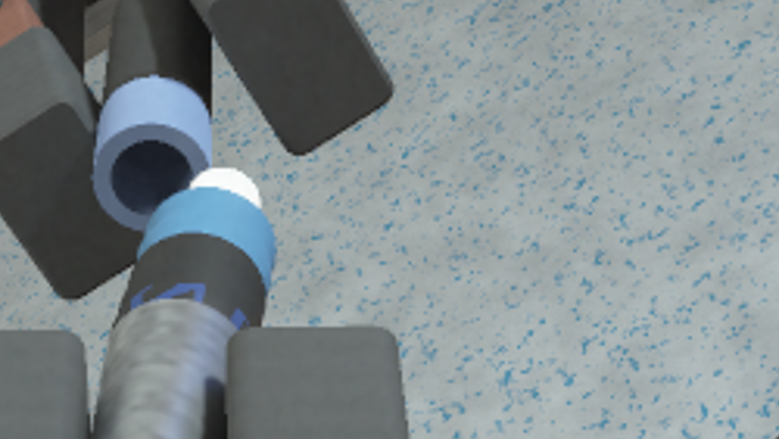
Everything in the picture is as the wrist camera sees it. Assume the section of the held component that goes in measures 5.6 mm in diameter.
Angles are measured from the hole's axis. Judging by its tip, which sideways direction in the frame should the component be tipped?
Left
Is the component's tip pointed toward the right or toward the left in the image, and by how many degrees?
Toward the right, 7°
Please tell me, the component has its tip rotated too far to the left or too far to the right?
Too far to the right.
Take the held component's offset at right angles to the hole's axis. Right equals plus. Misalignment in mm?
5.5 mm
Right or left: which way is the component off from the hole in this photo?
It's off to the right.
